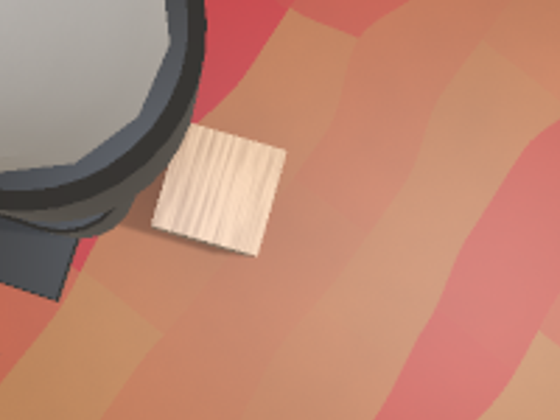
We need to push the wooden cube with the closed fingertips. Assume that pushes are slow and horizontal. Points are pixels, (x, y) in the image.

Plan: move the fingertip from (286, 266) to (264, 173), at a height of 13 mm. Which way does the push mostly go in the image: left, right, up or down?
up

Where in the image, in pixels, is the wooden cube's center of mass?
(216, 191)

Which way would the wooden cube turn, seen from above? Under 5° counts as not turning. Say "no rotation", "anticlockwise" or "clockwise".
anticlockwise
